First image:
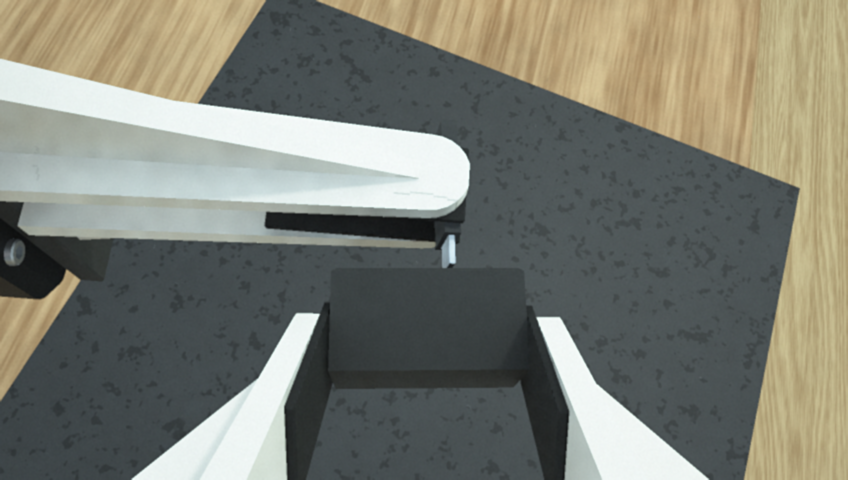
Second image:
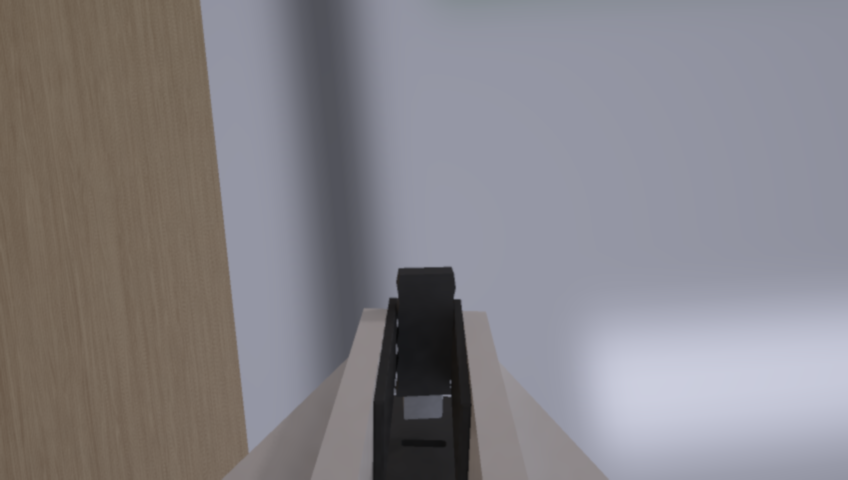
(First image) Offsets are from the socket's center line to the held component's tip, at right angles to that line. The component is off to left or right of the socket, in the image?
Right
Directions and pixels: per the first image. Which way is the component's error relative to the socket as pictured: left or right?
Right
